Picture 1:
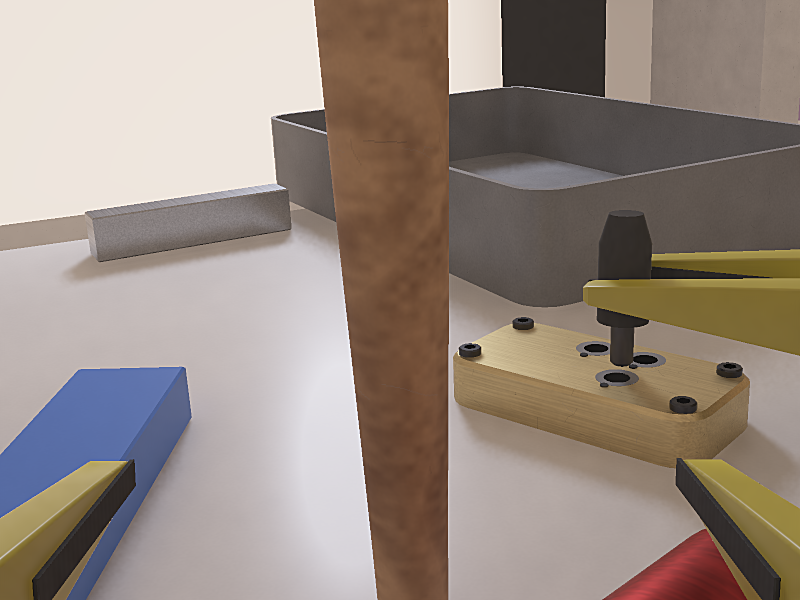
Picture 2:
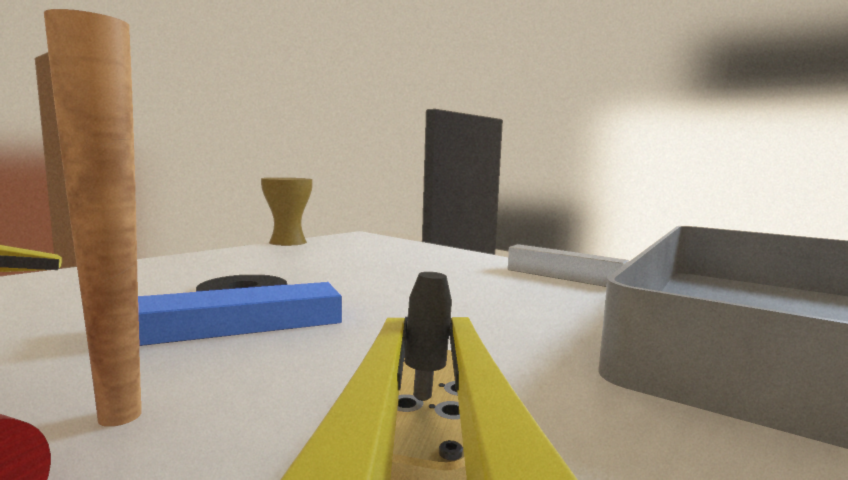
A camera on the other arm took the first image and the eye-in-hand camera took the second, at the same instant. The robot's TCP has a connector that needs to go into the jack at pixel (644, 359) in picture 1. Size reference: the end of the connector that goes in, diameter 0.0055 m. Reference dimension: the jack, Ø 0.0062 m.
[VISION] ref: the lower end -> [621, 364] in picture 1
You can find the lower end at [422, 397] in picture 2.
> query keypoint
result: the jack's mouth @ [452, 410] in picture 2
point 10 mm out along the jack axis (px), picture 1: [646, 321]
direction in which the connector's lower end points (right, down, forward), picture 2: [-0.08, 0.98, 0.17]
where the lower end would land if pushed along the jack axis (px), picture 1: [621, 370]

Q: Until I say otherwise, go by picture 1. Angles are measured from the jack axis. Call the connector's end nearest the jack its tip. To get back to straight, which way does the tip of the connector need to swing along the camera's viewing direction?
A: Away from the camera

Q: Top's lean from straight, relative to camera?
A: 3° away from the camera.
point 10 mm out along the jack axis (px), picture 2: [453, 377]
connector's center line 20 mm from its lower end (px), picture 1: [623, 283]
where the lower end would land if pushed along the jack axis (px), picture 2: [422, 402]

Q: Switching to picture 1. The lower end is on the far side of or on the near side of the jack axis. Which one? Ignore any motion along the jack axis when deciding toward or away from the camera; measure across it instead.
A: near side

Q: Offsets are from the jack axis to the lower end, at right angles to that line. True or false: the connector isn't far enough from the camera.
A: True

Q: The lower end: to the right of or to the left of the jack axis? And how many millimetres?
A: 5.6 mm left
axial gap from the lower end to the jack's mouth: 1.7 mm
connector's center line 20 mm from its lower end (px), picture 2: [427, 332]
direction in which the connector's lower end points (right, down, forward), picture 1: [0.03, 0.96, 0.27]

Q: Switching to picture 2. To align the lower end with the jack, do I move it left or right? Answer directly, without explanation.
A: right

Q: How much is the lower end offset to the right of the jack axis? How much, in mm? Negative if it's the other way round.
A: -8.8
